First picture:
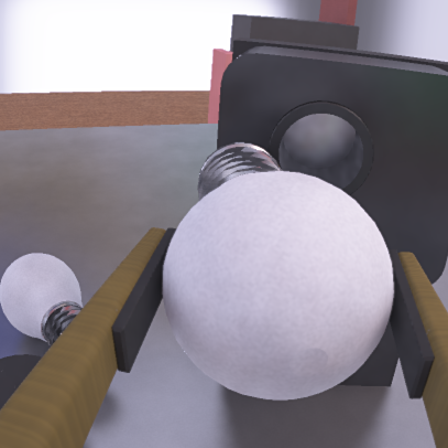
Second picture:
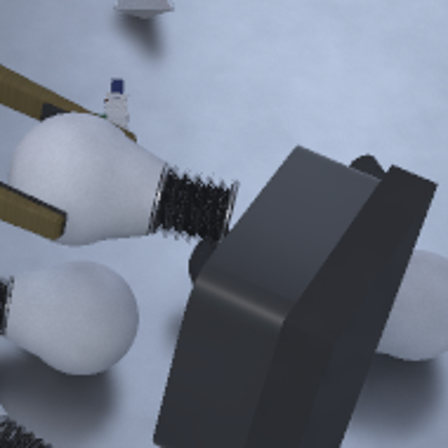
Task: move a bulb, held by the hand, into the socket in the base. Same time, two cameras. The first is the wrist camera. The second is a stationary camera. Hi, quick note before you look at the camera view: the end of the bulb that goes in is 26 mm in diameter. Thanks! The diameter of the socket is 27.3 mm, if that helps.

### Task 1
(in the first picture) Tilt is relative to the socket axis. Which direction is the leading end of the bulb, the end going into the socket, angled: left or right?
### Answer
left
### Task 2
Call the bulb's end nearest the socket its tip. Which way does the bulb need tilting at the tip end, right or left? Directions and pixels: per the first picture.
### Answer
Right
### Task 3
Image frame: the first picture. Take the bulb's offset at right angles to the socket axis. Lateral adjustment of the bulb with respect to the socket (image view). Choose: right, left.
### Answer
Right
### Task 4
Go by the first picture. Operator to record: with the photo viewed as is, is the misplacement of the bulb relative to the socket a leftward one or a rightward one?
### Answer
Leftward
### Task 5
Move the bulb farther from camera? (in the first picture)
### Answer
No
